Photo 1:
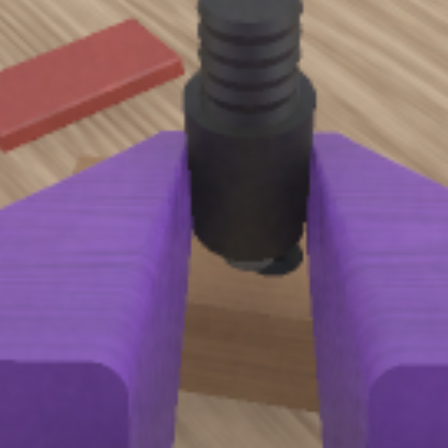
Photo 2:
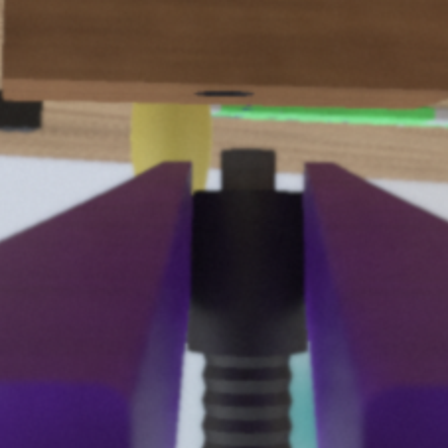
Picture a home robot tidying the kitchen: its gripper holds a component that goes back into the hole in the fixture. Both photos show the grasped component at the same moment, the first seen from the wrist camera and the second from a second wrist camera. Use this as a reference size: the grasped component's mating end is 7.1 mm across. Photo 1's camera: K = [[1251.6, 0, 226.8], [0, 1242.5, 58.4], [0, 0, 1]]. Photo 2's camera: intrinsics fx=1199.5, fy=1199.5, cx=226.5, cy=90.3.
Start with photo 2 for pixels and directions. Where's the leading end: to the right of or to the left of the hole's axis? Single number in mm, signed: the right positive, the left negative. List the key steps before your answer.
Leading end at (248, 149), hole at (224, 93)
Gap along the axis ≈ 7.9 mm
Pushed straight in, it lands at (248, 87)
Its miss has a component of 24.3 px to the right
Scale that way ≈ 7.68 px/mm
Offset = 24.3 / 7.68 = 3.2 mm
Final answer: 3.2

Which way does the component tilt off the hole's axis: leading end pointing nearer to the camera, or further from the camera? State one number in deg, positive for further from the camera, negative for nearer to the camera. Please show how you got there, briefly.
If it were straight, the component would be seen about 86° from end-on
It's seen about 86° from end-on
Its rear end leans 86 - 86 = 0°
Final answer: 0

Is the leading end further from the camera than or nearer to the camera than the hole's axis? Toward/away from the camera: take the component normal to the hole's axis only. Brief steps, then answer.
Photo 2: leading end at (248, 149), hole at (224, 93)
Photo 1: leading end at (248, 251), hole at (273, 254)
Let g be the gap along the axis, d the offset away from photo 2's camera, and s the offset to the right in photo 2
s ≈ 3.2 mm
In photo 2 it looks 7.1 mm out along the axis: 0.99 g + 0.11 d = 7.1
In photo 1 it looks 0.3 mm out along the axis: 0.7 g + 0.71 d - 0.01 s = 0.3
Solving: g = 8.0 mm, d = -7.4 mm
Final answer: Nearer

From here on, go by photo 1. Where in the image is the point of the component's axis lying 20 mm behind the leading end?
(249, 128)

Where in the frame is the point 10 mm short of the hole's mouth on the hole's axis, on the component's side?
(274, 199)

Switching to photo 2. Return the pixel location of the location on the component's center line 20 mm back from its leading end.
(247, 310)

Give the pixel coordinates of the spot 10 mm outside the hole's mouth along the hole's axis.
(223, 169)

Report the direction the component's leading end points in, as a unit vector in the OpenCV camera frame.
[0.01, -0.99, 0.11]

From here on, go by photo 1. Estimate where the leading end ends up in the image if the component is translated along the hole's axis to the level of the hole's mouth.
(248, 295)
